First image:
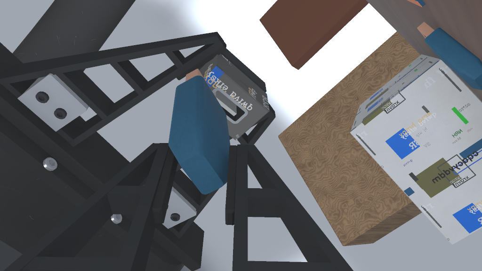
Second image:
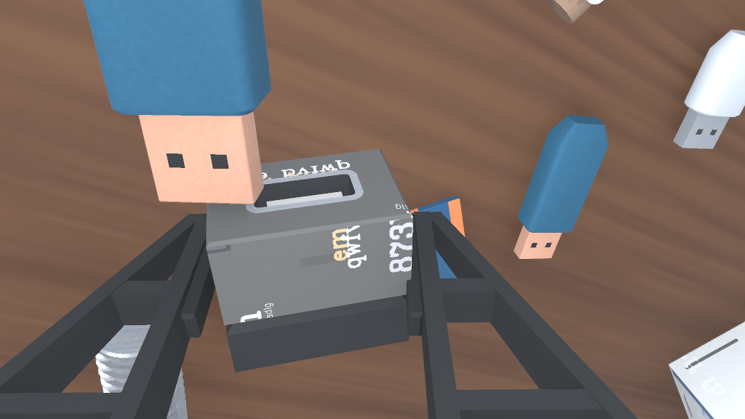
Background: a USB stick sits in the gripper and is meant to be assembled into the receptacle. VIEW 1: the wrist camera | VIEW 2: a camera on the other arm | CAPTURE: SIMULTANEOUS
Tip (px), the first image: [201, 86]
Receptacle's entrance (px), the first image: [226, 106]
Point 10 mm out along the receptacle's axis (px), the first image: [226, 122]
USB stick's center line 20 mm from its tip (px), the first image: [201, 114]
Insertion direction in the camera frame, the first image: [-0.02, -0.56, 0.83]
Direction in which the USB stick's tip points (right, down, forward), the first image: [-0.09, -0.50, 0.86]
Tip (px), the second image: [212, 195]
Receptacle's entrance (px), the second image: [303, 190]
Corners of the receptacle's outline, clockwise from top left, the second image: [252, 186], [348, 173], [356, 194], [254, 208]
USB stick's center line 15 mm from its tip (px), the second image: [190, 76]
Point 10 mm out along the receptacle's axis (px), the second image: [296, 119]
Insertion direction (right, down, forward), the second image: [0.01, 0.81, 0.58]
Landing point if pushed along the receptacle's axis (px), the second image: [213, 201]
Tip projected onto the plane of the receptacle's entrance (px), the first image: [201, 85]
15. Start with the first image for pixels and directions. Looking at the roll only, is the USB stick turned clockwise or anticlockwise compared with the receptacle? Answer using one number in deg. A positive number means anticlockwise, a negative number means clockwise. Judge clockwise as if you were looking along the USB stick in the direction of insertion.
-19
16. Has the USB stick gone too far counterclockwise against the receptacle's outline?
No
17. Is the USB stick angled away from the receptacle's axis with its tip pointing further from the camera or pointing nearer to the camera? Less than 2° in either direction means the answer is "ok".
Further
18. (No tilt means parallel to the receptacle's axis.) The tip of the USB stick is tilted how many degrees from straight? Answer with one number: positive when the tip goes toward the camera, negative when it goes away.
-5°
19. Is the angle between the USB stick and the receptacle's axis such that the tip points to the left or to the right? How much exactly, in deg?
4° left
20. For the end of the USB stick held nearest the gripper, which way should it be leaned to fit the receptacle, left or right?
left
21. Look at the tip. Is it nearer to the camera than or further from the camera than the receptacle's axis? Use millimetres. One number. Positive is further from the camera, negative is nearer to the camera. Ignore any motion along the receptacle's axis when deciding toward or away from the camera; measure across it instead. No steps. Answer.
-7
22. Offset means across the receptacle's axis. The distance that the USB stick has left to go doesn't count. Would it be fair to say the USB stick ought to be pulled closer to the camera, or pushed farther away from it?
pushed
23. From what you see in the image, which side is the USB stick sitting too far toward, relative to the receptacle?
The left
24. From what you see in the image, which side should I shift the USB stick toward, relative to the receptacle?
The right
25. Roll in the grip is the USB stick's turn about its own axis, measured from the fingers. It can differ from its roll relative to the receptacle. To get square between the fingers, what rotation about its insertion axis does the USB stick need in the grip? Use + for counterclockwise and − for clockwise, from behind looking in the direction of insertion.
-29°
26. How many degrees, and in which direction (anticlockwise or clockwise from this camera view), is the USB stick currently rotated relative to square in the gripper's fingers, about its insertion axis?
29°, anticlockwise
